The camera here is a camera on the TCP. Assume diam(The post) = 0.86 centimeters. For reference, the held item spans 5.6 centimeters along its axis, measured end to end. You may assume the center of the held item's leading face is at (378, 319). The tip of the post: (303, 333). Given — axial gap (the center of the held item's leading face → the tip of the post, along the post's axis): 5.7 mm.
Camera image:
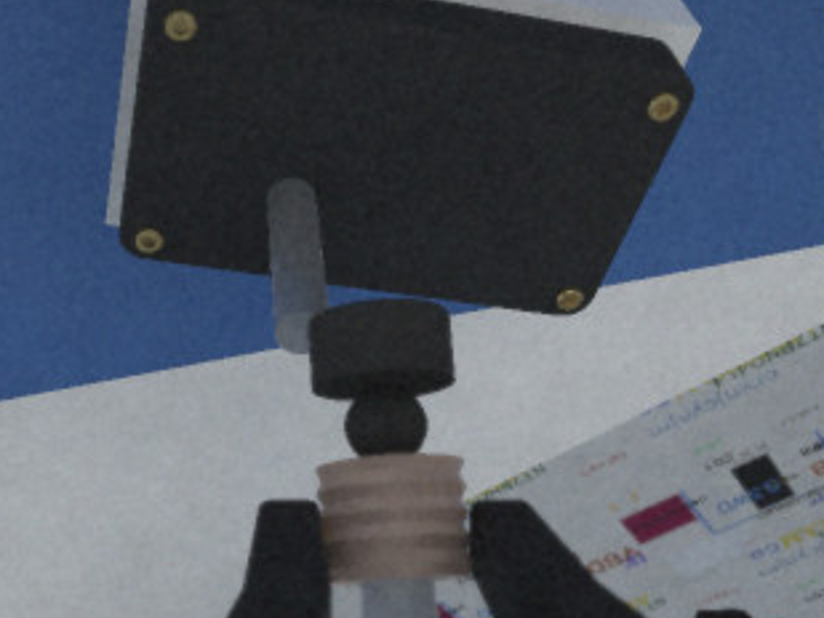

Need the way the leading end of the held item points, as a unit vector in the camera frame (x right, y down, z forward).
[-0.05, -0.98, 0.20]

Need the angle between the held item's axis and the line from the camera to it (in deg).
74°

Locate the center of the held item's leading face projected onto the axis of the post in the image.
(305, 358)

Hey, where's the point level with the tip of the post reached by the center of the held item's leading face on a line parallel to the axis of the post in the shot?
(373, 294)

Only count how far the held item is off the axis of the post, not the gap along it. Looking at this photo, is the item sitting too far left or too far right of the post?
It's sitting too far right.

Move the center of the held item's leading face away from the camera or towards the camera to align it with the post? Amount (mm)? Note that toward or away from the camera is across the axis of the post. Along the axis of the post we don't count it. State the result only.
Away, 5.6 mm

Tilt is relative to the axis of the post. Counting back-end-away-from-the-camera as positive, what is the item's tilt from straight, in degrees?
34 degrees

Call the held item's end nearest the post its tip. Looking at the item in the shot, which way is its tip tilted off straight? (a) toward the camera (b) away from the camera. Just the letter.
a
